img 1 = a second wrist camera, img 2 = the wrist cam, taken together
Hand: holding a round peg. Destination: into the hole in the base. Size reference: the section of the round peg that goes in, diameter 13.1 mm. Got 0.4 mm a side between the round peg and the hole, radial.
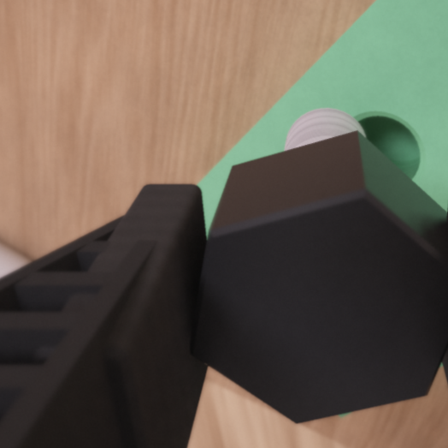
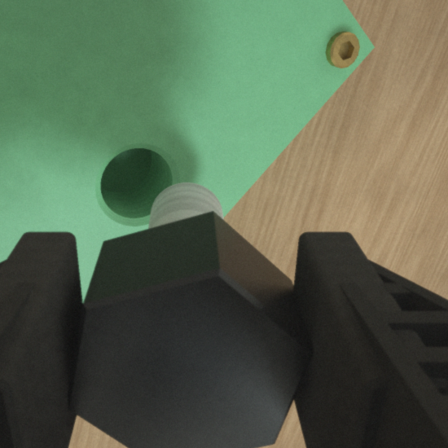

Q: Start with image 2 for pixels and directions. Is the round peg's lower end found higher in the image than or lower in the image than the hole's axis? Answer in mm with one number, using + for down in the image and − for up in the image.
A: 3.8
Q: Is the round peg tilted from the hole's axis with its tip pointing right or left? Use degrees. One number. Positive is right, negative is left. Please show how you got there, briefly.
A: Tip at (186, 216)
30 mm back along its center line: (186, 309)
If it were straight, that would be at (261, 303)
The difference has a component of 71.4 px left
At about 7.19 px/mm, that's 71.4 / 7.19 = 9.9 mm
Its tail end leans asin(9.9 / 30) = 19° that way, so its tip points right
Answer: 19
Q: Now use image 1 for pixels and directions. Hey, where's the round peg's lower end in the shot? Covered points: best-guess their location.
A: (326, 147)
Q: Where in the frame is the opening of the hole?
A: (378, 157)
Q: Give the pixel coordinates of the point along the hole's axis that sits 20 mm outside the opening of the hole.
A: (342, 207)
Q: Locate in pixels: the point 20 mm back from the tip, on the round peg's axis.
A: (326, 205)
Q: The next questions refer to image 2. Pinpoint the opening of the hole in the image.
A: (138, 186)
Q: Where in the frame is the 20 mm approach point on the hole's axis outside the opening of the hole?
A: (171, 229)
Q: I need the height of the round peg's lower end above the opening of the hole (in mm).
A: 7.9 mm
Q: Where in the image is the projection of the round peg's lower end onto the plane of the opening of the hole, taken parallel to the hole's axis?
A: (173, 200)
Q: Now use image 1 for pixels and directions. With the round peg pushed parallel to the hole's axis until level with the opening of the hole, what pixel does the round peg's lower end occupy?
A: (341, 131)
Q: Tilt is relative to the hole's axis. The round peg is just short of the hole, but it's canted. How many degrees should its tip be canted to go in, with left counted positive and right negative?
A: -19°
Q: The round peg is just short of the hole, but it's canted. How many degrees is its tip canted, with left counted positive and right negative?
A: +19°
